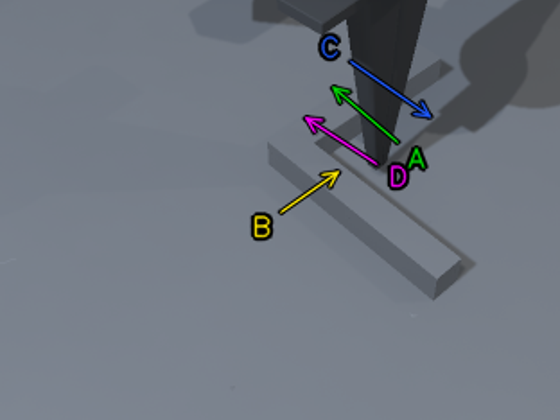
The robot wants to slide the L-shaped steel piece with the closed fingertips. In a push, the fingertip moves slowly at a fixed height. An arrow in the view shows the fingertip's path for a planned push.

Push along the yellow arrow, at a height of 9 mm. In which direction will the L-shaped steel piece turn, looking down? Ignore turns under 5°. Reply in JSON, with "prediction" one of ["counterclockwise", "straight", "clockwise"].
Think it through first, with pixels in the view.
The push goes from (280, 212) to (337, 172).
In the view, it goes mostly right.
The center of mass is at (363, 156).
The push's line passes through the center of mass.
Pushing right, through the center of mass, slides it with almost no turn.
Answer: {"prediction": "straight"}
